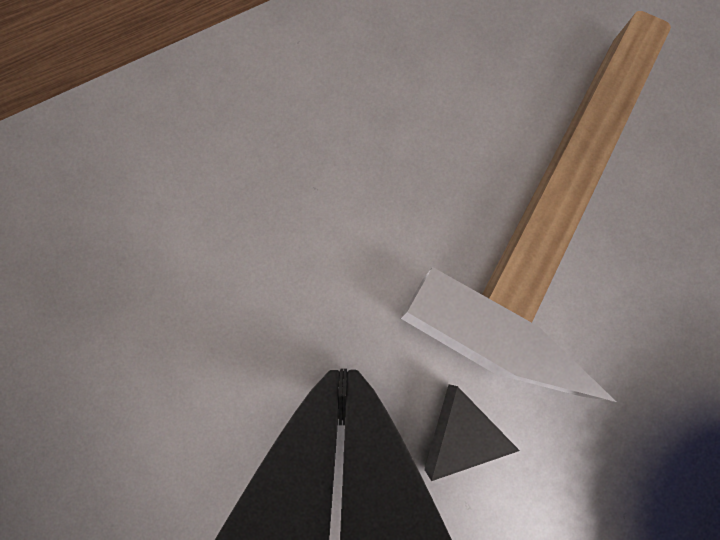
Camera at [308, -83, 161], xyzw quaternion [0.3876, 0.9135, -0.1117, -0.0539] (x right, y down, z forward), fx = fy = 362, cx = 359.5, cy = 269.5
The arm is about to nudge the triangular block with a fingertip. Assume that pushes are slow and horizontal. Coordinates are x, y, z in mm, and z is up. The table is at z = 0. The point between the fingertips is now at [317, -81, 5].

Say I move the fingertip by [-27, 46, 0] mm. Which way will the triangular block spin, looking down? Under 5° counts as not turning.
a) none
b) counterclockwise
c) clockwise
c

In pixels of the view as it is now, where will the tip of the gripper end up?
[472, 414]
